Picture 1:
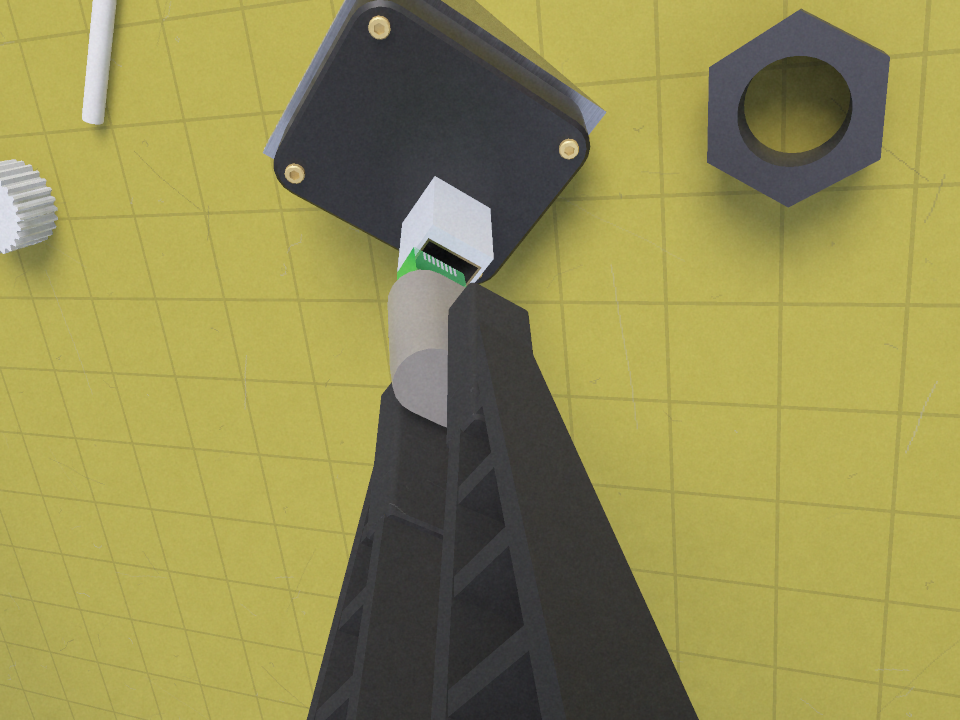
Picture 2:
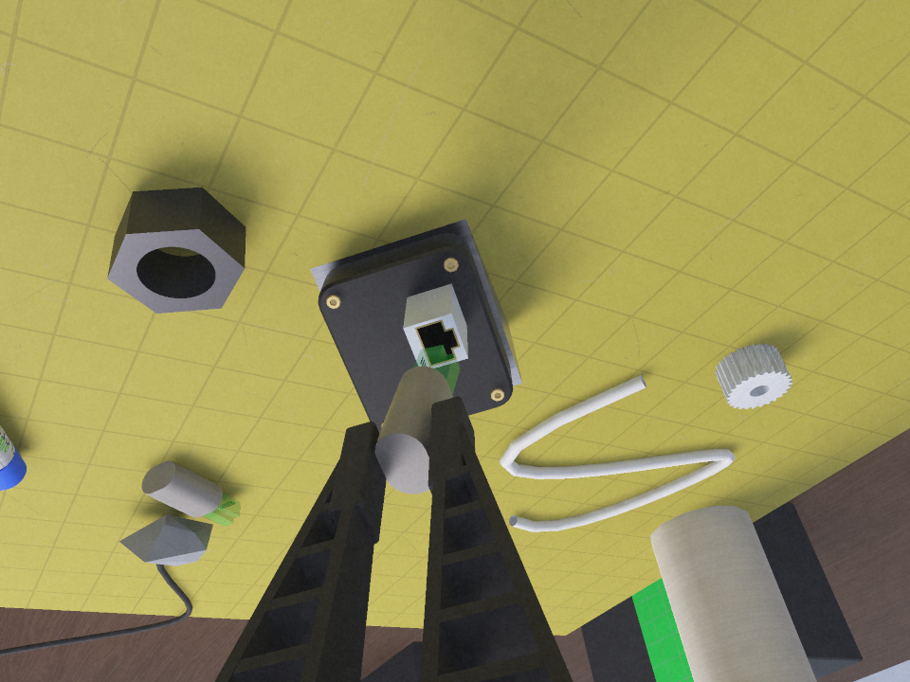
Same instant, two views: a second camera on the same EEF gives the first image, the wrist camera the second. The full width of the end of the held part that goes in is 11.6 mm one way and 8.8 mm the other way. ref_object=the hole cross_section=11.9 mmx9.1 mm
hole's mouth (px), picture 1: [445, 266]
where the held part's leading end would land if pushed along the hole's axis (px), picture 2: [439, 354]
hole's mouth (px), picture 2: [435, 343]
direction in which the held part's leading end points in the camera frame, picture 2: [0.16, -0.48, 0.86]

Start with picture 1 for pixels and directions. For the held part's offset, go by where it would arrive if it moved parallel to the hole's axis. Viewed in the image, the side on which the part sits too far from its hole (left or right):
Left

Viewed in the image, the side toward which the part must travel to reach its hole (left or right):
Right
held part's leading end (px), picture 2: [438, 364]

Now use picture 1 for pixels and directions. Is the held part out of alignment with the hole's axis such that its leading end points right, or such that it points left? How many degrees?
left, 5 deg

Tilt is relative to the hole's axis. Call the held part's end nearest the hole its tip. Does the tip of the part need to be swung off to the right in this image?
Yes.

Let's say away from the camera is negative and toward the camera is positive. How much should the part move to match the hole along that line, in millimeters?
-2 mm

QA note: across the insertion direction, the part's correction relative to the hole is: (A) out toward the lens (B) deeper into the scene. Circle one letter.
B
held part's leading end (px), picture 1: [430, 272]
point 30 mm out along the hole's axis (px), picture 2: [433, 398]

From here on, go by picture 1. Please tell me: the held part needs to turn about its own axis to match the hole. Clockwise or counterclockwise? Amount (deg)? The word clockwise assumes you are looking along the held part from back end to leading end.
0 deg
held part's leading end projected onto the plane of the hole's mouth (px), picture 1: [431, 257]

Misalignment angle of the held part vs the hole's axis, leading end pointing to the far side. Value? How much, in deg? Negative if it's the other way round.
9

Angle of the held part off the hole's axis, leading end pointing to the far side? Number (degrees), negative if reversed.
9
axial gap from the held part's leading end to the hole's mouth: 6 mm
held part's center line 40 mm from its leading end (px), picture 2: [408, 454]
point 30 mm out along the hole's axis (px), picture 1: [443, 357]
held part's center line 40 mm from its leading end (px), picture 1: [445, 377]
